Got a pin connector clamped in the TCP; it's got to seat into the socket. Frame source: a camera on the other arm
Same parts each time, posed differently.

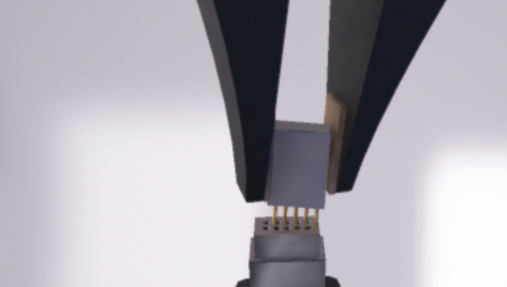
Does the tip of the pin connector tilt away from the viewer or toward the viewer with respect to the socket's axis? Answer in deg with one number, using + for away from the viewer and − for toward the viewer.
-1.9
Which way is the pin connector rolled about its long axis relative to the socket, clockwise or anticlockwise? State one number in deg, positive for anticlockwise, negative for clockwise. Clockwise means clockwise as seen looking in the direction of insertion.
-4.4

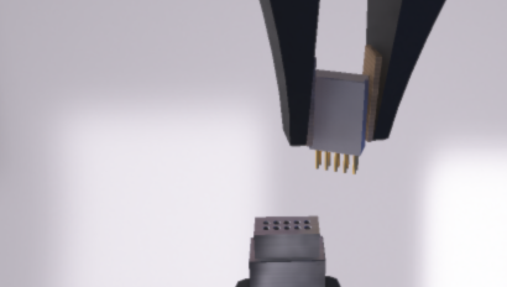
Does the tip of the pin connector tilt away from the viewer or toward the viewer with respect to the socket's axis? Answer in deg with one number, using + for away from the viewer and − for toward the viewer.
0.6
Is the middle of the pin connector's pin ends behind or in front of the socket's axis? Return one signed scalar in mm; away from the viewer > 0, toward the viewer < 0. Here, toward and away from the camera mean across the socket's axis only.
17
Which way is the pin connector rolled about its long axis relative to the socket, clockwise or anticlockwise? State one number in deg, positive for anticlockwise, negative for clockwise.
-19.1

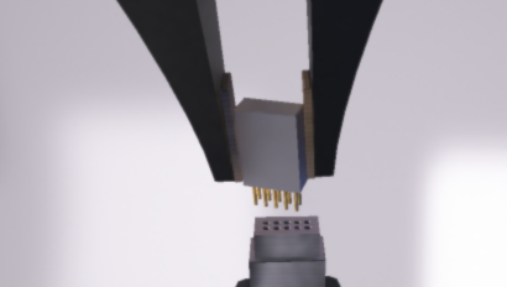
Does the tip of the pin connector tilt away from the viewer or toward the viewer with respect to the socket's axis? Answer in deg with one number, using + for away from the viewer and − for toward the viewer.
5.6
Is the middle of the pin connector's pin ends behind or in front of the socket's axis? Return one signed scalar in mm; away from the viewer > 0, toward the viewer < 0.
-1
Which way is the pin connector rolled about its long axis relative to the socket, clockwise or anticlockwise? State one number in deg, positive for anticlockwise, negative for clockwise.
-19.1

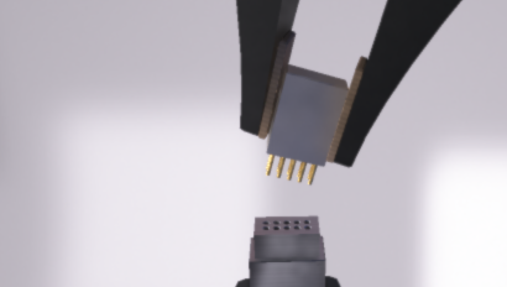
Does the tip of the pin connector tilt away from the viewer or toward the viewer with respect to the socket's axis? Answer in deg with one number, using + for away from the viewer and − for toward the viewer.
2.2
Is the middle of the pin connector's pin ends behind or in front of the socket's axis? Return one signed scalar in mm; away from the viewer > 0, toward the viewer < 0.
1
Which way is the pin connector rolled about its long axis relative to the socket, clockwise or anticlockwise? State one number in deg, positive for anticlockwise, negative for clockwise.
0.7

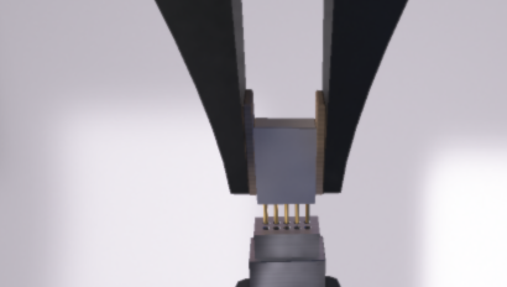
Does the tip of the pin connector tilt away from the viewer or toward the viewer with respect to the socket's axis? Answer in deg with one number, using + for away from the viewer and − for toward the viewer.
0.0
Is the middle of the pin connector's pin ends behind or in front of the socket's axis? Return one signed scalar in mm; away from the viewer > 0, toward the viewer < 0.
0
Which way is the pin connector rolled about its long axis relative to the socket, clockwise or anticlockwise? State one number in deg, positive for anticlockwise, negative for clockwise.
0.0

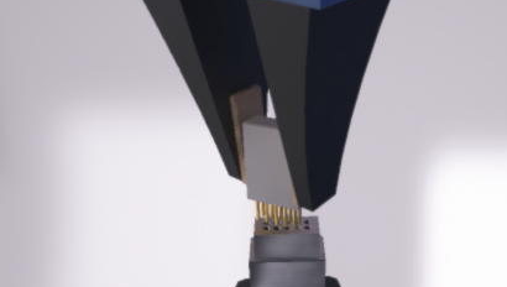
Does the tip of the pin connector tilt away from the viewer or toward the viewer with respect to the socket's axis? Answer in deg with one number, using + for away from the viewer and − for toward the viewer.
-2.4
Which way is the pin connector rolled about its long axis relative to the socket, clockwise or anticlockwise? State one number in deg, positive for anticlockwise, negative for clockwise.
-27.5

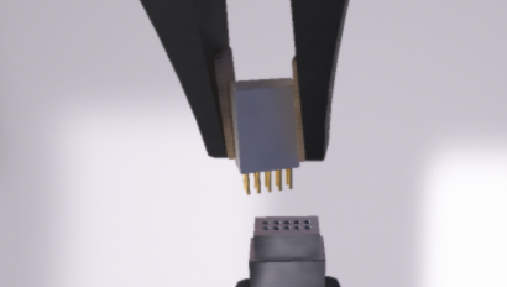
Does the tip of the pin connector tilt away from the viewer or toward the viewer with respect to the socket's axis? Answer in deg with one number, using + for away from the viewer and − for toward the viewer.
0.0
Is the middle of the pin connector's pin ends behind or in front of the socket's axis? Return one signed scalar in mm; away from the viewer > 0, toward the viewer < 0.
0
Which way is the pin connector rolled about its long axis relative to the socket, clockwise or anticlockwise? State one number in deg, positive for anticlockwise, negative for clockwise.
15.2

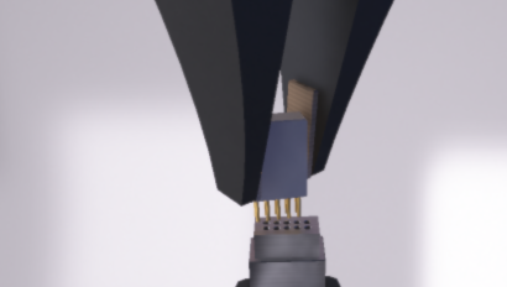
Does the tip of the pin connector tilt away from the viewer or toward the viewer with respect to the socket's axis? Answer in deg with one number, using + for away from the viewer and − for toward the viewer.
-2.7
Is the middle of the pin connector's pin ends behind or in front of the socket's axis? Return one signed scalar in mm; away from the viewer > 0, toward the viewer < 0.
1
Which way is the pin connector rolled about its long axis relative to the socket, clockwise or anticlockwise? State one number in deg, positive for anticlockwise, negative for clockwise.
11.4
